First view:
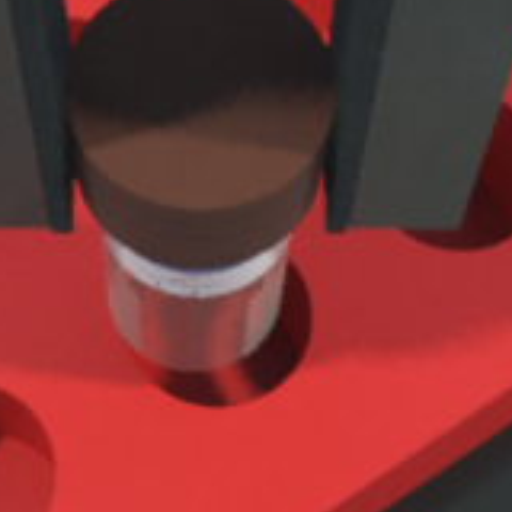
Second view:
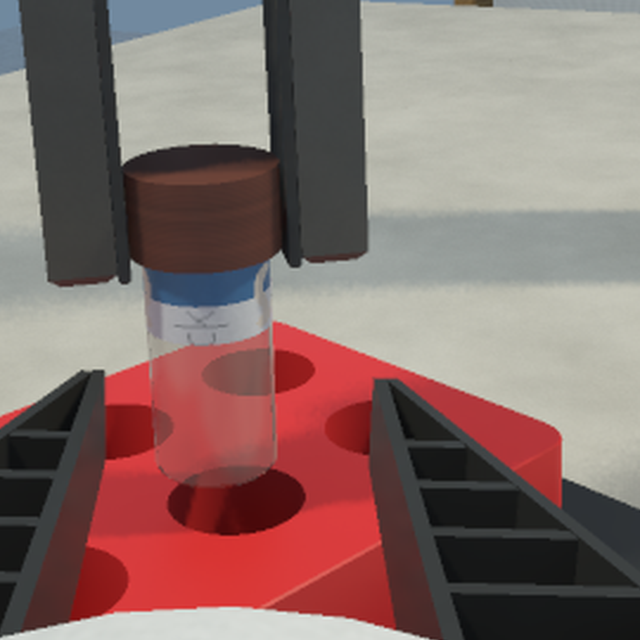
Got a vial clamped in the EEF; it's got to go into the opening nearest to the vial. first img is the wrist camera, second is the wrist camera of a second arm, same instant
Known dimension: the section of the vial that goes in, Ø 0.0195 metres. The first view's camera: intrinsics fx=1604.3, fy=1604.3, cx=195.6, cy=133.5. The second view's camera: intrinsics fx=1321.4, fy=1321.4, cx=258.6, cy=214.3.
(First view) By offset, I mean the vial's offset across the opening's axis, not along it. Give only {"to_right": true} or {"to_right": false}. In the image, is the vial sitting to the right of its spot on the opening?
{"to_right": false}
